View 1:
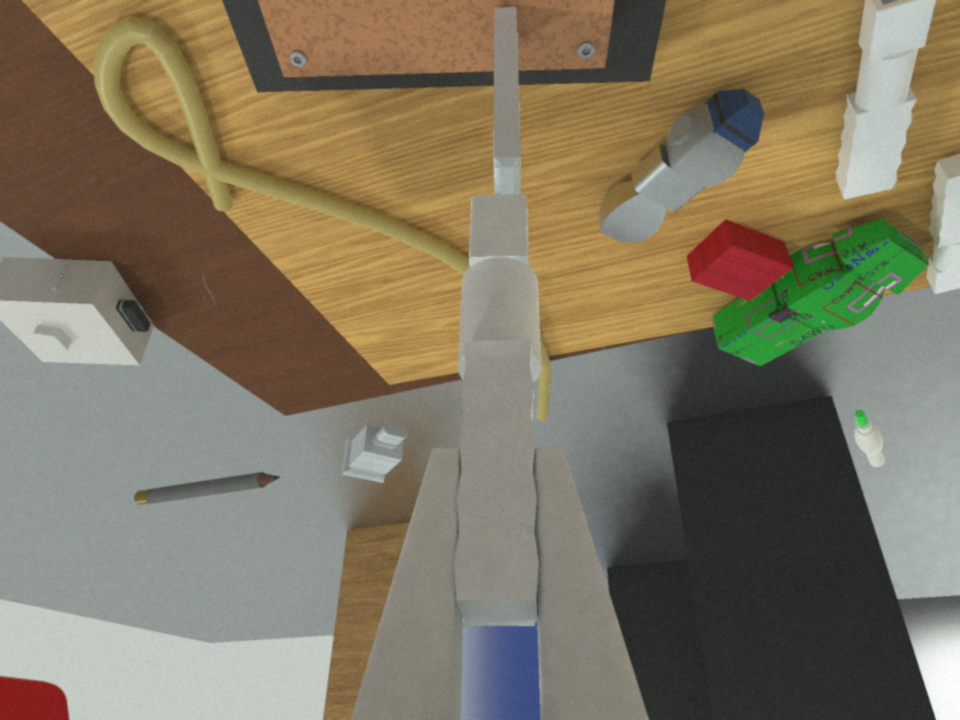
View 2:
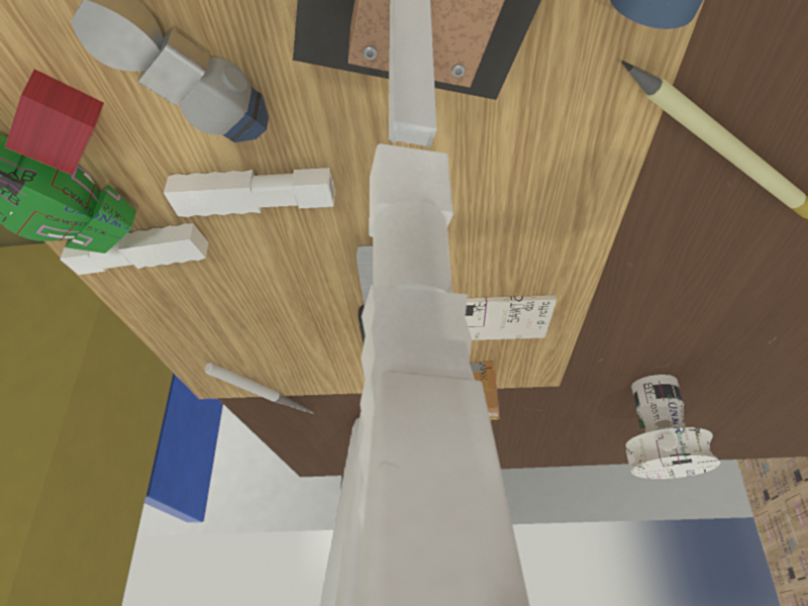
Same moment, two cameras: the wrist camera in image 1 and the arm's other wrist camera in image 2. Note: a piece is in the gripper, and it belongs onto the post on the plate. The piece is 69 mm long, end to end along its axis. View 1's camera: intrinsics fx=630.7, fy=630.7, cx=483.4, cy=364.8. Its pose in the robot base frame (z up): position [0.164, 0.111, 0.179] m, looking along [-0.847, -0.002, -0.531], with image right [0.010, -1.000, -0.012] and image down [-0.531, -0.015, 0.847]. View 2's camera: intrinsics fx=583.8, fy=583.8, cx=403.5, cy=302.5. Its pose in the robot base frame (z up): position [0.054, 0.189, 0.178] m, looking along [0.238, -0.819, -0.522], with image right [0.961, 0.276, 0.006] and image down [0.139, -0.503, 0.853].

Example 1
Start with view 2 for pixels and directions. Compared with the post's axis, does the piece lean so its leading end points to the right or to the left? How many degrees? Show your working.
Leading end at [408, 165]
30 mm back along its center line: [412, 293]
If it were straight, that would be at [409, 293]
The difference has a component of 3.1 px to the right
At about 5.82 px/mm, that's 3.1 / 5.82 = 0.5 mm
Its back end leans asin(0.5 / 30) = 1° that way, so its leading end points to the left
Final answer: 1° left
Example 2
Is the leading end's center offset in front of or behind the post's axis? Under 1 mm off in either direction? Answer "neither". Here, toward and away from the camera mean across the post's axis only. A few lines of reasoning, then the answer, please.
View 2: leading end at [408, 165], post at [412, 138]
View 1: leading end at [500, 222], post at [507, 181]
Let g be the gap along the axis, d the offset away from view 2's camera, and s the offset to the right in view 2
s ≈ -1.0 mm
In view 2 it looks 5.2 mm out along the axis: 0.68 g + 0.73 d = 5.2
In view 1 it looks -1.4 mm across the axis (right is positive): 0.97 d - 0.25 s = -1.4
Solving: g = 9.5 mm, d = -1.7 mm
Final answer: in front
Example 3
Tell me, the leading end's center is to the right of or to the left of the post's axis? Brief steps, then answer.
Leading end at [408, 165], post at [412, 138]
Gap along the axis ≈ 9.6 mm
Pushed straight on, it lands at [407, 132]
Its miss has a component of 4.7 px to the left
Scale that way ≈ 4.8 px/mm
Offset = 4.7 / 4.8 = 1.0 mm
Final answer: left
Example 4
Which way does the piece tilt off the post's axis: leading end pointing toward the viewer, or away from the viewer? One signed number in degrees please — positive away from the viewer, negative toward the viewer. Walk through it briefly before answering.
If it were straight, the piece would be seen about 45° from end-on
It's seen about 45° from end-on
Its back end leans 45 - 45 = 0°
Final answer: 0
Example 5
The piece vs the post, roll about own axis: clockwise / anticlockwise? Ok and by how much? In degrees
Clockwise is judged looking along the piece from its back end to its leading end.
1° anticlockwise
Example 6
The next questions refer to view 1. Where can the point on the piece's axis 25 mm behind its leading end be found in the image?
[499, 331]
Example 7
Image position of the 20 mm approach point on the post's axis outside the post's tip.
[508, 260]
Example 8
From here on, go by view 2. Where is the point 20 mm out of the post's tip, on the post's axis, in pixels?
[413, 212]
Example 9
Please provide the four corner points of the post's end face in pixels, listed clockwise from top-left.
[394, 126], [435, 133], [429, 149], [389, 142]
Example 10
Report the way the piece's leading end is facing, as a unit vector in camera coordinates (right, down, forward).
[-0.02, -0.85, 0.52]
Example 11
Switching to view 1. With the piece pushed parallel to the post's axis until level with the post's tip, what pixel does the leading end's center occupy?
[500, 186]
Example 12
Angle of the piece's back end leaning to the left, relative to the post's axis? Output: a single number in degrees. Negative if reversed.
0
